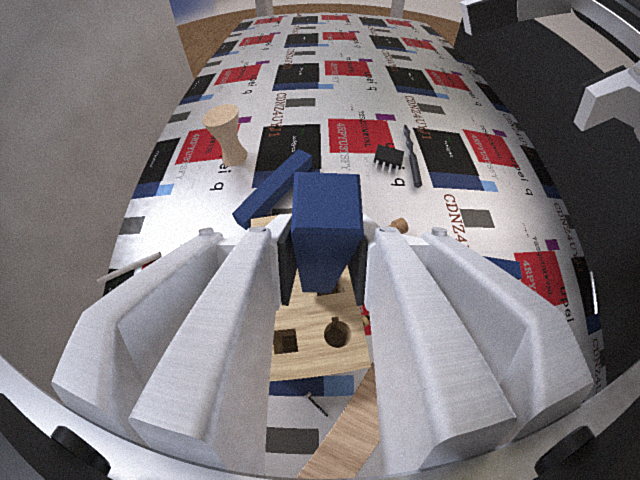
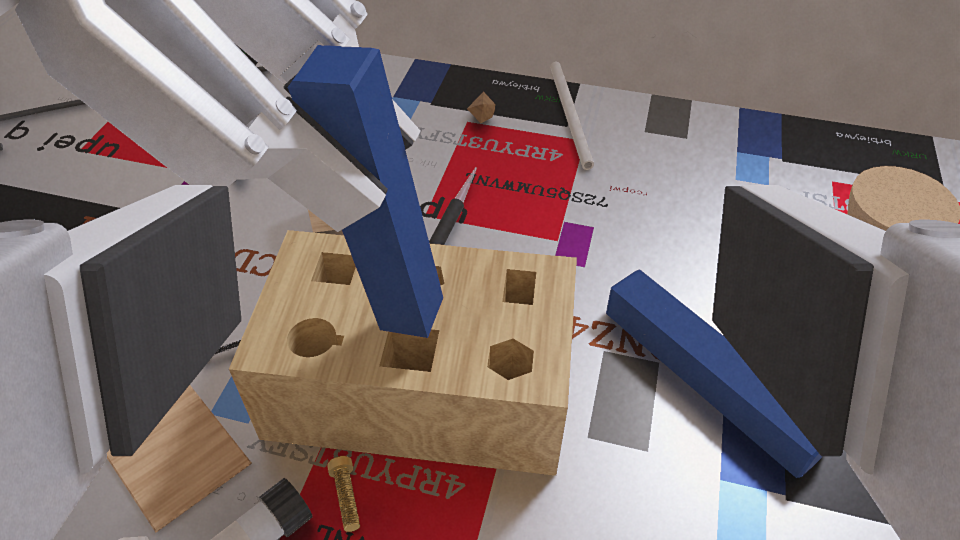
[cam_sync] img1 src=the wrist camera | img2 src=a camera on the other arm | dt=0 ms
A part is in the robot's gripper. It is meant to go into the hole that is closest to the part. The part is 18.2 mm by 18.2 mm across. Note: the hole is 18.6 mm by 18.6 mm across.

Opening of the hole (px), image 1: [328, 281]
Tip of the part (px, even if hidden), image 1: [316, 279]
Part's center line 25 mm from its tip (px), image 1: [317, 270]
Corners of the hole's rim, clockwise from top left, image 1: [313, 270], [339, 266], [344, 292], [317, 296]
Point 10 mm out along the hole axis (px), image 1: [329, 276]
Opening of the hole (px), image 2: [409, 347]
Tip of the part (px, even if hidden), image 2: [412, 315]
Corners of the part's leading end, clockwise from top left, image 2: [399, 295], [440, 301], [426, 336], [384, 330]
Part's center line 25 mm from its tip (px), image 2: [398, 270]
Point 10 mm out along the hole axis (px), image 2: [408, 331]
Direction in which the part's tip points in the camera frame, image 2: [0.13, 0.65, 0.75]
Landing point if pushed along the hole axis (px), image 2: [414, 330]
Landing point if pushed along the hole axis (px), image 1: [317, 282]

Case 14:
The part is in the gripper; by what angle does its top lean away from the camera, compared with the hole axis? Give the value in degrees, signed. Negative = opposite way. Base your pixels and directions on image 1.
-7

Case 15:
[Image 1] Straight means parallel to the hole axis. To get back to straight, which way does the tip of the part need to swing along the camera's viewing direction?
Toward the camera

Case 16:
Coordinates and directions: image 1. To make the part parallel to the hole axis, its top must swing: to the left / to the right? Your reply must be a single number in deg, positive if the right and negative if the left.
-3

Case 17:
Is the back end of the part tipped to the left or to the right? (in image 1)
right

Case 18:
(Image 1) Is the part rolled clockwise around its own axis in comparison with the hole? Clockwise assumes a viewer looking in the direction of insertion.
Yes

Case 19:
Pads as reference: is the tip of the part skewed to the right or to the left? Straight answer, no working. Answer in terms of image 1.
Left
